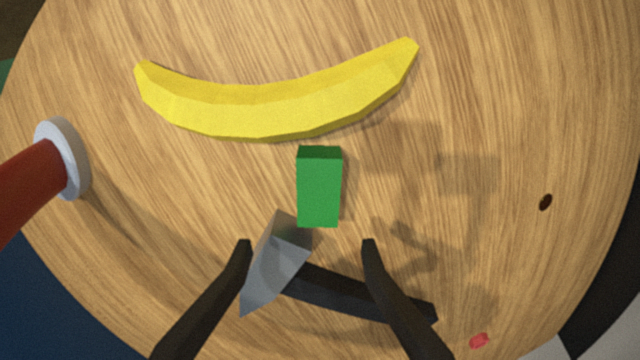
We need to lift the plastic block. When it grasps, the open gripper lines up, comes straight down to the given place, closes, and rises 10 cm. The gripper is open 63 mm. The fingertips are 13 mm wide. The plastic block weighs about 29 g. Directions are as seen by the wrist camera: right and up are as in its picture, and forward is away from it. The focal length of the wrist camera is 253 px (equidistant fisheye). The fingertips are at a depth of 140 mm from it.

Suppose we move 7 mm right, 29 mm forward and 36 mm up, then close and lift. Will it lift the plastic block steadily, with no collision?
Yes.
